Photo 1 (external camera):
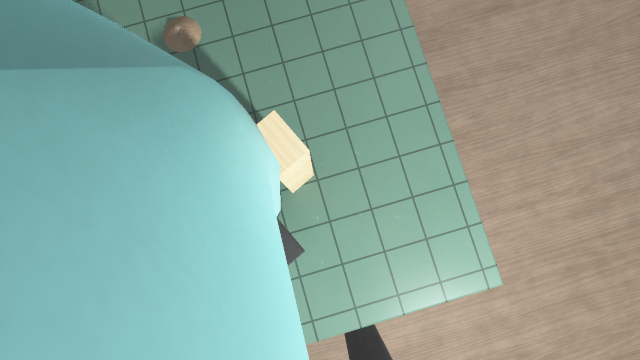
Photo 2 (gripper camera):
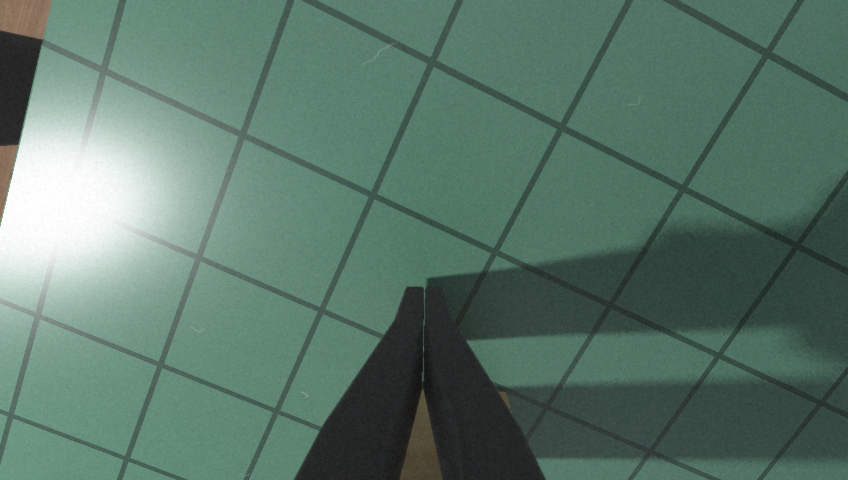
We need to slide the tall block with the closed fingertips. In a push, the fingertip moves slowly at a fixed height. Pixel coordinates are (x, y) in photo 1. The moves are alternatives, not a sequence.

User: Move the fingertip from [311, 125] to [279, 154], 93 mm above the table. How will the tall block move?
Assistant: It starts to tip over.

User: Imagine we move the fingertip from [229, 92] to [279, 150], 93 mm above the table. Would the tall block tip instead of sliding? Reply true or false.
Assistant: true
